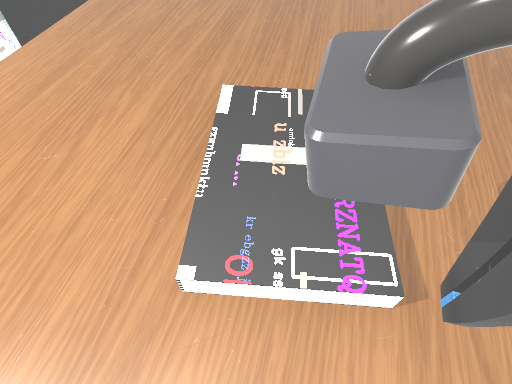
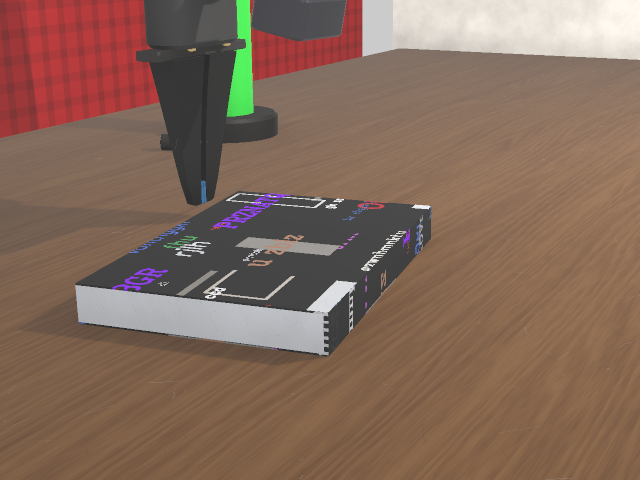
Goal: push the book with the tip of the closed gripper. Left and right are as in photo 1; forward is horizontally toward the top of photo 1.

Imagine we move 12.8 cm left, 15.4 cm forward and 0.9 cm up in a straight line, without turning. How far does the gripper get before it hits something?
About 3.1 cm
